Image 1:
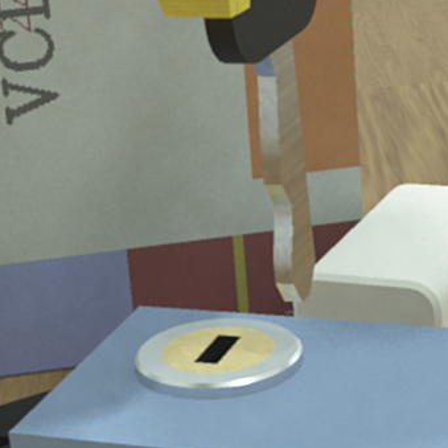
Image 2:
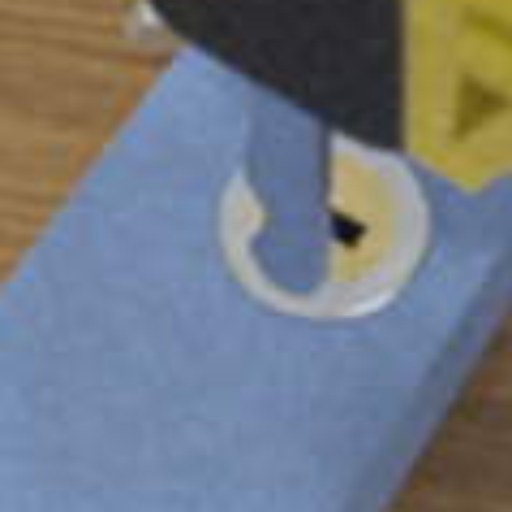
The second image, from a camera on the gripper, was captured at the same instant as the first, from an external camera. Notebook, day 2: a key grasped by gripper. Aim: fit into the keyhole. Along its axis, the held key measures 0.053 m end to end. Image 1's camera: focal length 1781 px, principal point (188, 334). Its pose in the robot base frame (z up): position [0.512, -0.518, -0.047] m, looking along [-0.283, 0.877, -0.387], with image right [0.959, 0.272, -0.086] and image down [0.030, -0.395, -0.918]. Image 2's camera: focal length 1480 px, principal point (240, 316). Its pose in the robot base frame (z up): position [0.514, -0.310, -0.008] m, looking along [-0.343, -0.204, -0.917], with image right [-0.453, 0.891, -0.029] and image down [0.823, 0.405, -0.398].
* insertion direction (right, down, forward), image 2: [0.03, 0.40, 0.92]
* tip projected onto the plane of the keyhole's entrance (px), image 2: (285, 310)
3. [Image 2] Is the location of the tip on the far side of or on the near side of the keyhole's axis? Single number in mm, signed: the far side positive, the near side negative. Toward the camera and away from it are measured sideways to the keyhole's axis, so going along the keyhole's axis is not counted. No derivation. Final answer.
-9.2
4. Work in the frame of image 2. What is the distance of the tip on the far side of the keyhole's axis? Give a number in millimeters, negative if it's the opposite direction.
-9.2
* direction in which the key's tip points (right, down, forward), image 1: [0.13, 0.91, 0.40]
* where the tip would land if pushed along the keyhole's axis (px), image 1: (300, 349)
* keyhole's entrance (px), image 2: (323, 218)
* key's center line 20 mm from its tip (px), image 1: (278, 131)
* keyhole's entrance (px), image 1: (217, 349)
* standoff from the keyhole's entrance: 6.4 mm
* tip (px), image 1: (297, 297)
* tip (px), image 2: (285, 280)
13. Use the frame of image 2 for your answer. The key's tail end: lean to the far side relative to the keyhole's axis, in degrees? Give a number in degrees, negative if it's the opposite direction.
2.4
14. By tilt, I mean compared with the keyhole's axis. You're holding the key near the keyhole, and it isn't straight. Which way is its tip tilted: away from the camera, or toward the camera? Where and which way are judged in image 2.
toward
